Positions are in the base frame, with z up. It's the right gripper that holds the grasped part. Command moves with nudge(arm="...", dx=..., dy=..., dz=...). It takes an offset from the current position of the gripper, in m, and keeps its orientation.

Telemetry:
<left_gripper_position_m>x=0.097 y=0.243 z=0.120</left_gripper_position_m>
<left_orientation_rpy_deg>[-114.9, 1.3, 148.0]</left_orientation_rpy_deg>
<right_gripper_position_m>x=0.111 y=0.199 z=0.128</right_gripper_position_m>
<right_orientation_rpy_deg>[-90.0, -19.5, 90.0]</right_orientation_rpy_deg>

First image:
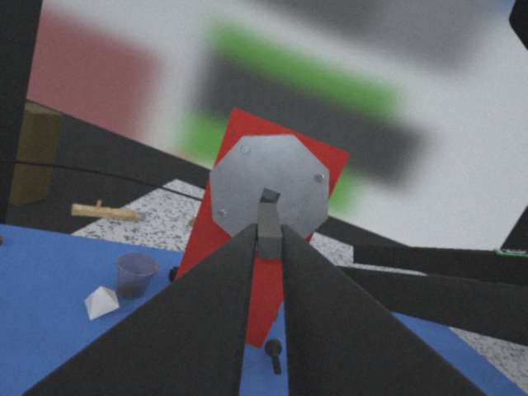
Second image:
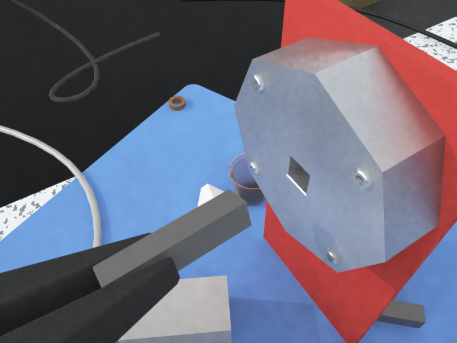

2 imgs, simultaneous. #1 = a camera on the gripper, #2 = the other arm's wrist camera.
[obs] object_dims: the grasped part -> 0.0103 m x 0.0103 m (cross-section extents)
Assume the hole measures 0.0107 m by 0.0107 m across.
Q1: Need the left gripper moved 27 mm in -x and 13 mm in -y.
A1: nudge(arm="left", dx=-0.027, dy=-0.013, dz=0.000)
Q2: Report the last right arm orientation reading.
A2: [-90.0, -19.5, 90.0]
